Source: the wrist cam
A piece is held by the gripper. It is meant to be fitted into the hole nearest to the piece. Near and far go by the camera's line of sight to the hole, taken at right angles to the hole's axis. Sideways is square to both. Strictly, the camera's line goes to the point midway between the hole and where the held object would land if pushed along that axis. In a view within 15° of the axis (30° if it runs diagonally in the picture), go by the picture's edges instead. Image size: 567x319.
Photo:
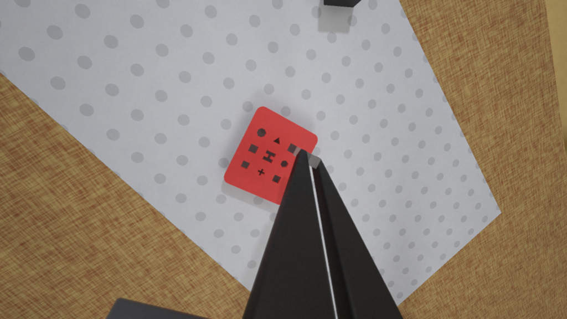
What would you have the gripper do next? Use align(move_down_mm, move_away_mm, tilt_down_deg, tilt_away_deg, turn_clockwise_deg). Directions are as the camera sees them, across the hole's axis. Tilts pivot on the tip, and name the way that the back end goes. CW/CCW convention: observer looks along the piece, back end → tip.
align(-0.1, 0.0, 0, 0, 0)
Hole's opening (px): (292, 148)
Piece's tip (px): (298, 152)
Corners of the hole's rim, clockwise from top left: (290, 143), (298, 146), (294, 154), (286, 150)
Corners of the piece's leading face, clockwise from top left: (296, 146), (304, 150), (300, 158), (292, 154)
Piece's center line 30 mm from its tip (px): (310, 159)
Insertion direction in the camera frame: [-0.22, -0.20, 0.96]
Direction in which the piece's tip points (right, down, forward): [-0.22, -0.20, 0.96]

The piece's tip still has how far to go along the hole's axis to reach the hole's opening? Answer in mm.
Unclear from this far: about 8 to 29 mm. A closer look would settle it.
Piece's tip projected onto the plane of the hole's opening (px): (292, 148)
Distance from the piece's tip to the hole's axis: 0.1 mm
